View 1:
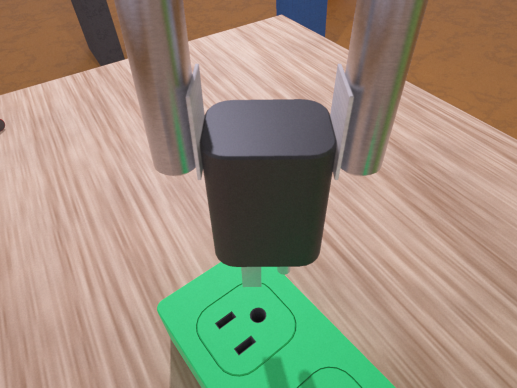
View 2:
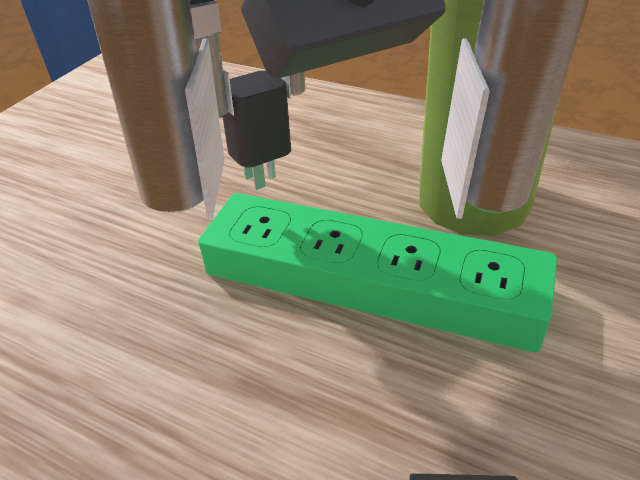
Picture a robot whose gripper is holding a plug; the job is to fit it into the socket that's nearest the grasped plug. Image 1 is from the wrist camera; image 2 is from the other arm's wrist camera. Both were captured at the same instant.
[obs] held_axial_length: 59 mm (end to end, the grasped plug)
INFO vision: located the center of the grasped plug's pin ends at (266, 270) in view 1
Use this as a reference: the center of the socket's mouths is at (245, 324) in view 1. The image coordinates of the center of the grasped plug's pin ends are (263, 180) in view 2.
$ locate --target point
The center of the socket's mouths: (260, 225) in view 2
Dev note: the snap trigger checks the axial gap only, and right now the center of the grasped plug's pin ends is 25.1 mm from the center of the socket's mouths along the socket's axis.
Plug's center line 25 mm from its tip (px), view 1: (267, 221)
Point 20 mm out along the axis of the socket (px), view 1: (241, 297)
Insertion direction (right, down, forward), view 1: [0.05, 0.70, 0.71]
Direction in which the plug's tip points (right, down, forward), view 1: [0.01, 0.73, 0.68]
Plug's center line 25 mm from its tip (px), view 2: (258, 142)
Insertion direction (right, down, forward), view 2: [0.05, 0.74, 0.67]
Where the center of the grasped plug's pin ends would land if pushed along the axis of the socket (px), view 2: (267, 213)
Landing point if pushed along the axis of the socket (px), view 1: (269, 305)
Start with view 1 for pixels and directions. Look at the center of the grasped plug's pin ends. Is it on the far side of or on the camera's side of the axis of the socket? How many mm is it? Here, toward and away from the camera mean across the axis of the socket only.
6.5 mm to the far side
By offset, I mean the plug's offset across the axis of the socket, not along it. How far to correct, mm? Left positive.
9.8 mm
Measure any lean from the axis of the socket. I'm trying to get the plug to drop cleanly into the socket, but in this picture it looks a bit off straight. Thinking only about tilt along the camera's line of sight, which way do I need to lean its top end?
Toward the camera
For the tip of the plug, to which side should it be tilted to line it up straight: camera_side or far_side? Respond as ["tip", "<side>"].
["tip", "far_side"]
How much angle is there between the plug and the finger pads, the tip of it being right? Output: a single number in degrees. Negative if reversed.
1
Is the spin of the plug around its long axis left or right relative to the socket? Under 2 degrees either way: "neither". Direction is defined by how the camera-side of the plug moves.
Left
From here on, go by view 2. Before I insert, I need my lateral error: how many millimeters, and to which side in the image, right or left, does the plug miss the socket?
5.5 mm, right
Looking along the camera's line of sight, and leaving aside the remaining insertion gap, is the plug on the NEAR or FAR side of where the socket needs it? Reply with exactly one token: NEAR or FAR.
FAR
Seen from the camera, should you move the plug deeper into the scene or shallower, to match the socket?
Shallower
